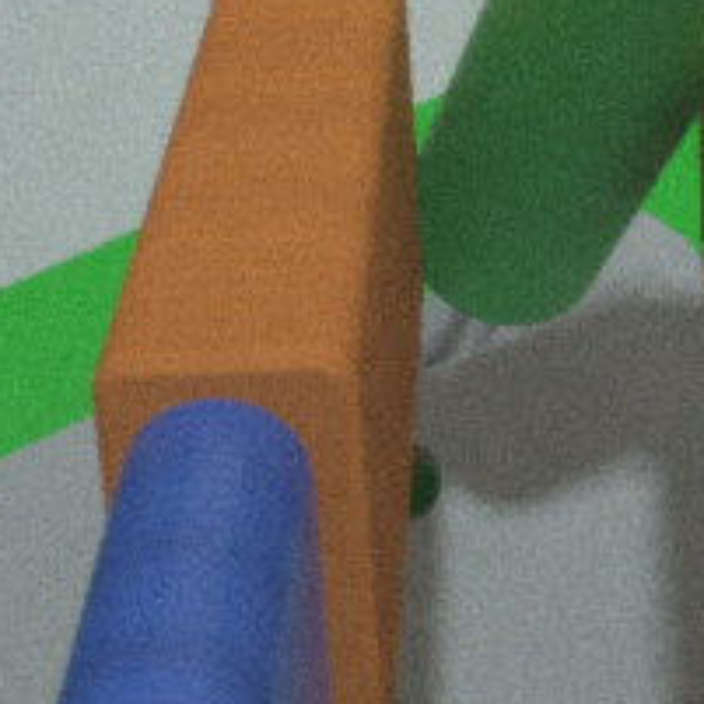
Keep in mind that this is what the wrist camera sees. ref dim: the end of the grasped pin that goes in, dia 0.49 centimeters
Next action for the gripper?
Swing the grasped pin's tail end 9° left and 2° closer to the camera, pivoting on its bottom. Shift the grasped pin 0.08 cm left. Then push it straight in.
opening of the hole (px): (402, 479)
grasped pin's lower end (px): (431, 359)
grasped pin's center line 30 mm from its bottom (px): (562, 110)
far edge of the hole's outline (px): (408, 439)
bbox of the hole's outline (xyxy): [363, 439, 441, 521]
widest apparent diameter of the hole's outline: 82 px
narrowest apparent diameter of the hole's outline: 77 px
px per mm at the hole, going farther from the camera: 15.8
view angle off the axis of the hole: 18°
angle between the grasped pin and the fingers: 60°
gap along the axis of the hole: 2.07 cm
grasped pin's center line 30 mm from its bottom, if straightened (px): (463, 114)
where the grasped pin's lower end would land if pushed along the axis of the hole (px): (415, 480)
